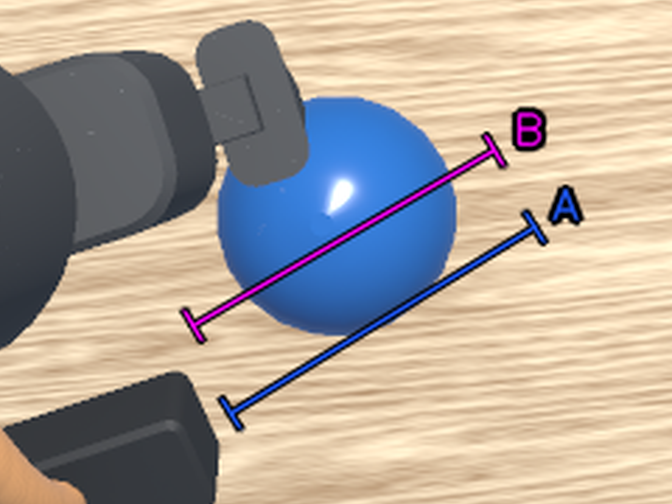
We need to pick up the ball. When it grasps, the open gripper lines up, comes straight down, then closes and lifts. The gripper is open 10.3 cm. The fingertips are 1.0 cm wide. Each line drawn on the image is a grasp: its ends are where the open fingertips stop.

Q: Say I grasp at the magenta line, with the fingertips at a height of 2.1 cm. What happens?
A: It's held firmly, and lifts cleanly.
